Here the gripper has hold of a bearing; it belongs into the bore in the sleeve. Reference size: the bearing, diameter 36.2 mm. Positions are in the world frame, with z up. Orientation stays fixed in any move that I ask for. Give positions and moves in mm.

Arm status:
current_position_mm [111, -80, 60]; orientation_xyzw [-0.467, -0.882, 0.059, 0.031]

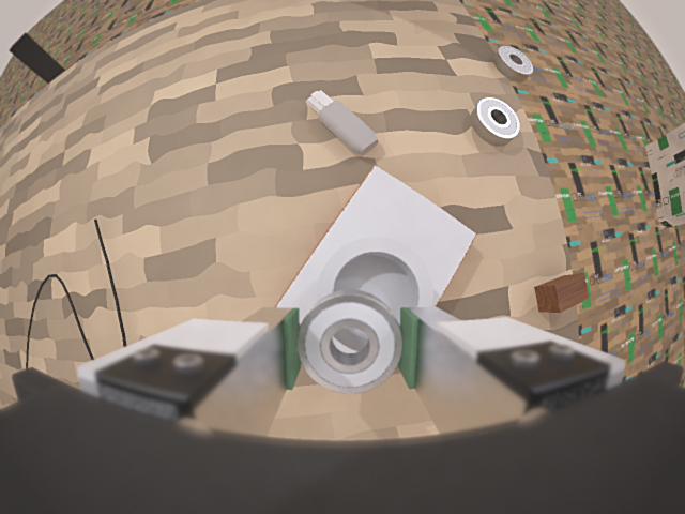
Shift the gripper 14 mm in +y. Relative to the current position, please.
[0, 14, 0]
